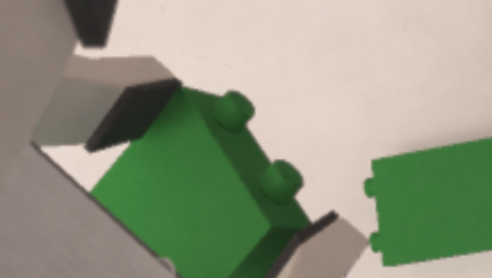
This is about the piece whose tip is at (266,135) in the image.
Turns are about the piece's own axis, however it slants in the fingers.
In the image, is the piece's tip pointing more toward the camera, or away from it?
toward
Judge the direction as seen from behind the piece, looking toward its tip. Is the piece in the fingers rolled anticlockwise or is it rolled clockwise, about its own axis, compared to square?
anticlockwise
